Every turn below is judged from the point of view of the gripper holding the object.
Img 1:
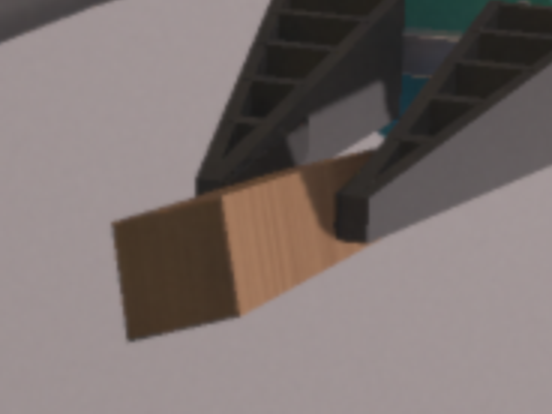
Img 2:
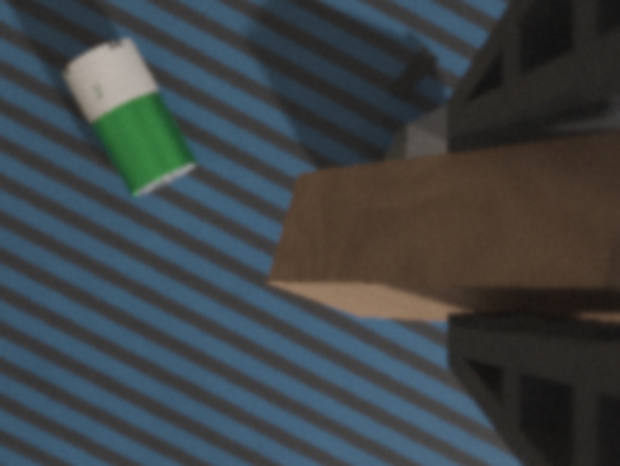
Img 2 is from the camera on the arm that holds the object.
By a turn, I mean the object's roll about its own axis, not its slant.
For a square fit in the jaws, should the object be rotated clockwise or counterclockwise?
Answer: counterclockwise
